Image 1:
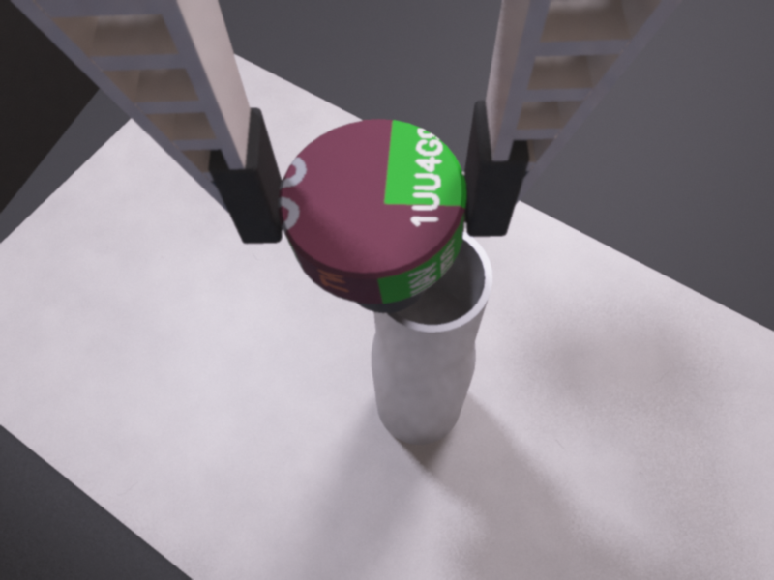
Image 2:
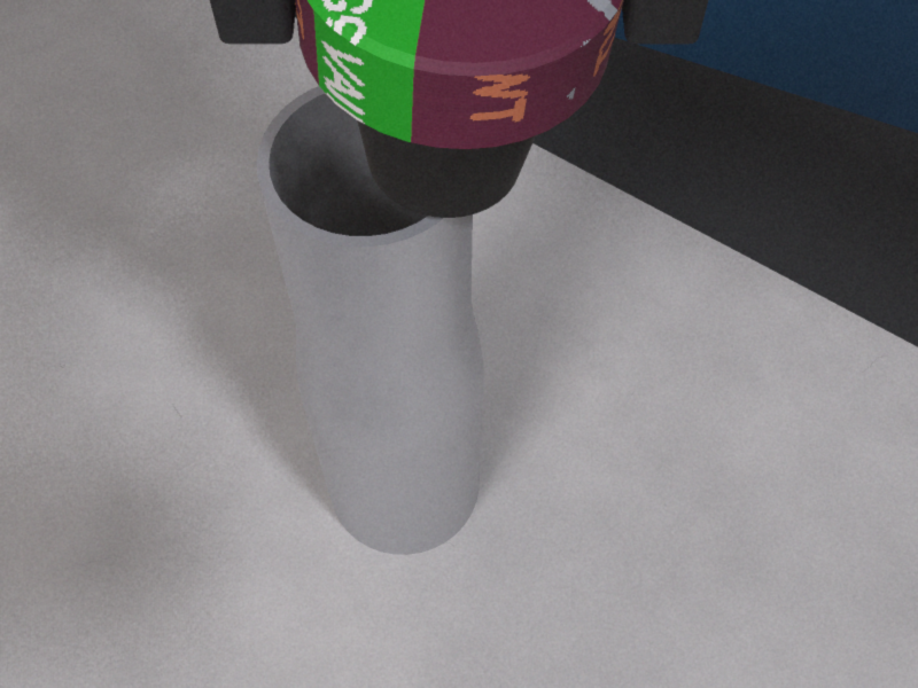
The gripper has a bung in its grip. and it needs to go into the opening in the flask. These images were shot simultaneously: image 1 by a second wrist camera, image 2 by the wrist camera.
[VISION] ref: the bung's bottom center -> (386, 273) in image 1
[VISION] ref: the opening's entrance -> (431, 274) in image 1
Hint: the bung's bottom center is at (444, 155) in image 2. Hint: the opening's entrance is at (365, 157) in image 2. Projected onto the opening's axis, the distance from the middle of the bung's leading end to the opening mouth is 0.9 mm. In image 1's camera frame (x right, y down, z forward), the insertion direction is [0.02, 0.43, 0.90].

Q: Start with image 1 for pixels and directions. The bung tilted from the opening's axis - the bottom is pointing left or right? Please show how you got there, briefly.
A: Bottom at (386, 273)
30 mm back along its center line: (374, 213)
If it were straight, that would be at (383, 213)
The difference has a component of 8.7 px left
At about 4.49 px/mm, that's 8.7 / 4.49 = 1.9 mm
Its upper end leans asin(1.9 / 30) = 4° that way, so its bottom points right
So: right
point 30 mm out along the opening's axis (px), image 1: (436, 215)
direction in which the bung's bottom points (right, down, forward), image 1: [0.08, 0.42, 0.90]
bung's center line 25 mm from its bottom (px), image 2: (454, 30)
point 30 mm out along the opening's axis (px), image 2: (347, 3)
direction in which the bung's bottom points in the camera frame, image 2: [-0.06, 0.49, 0.87]
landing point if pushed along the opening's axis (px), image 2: (444, 159)
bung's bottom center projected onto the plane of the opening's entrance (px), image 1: (386, 275)
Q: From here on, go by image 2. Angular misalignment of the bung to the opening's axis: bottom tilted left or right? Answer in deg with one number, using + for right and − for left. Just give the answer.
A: -4
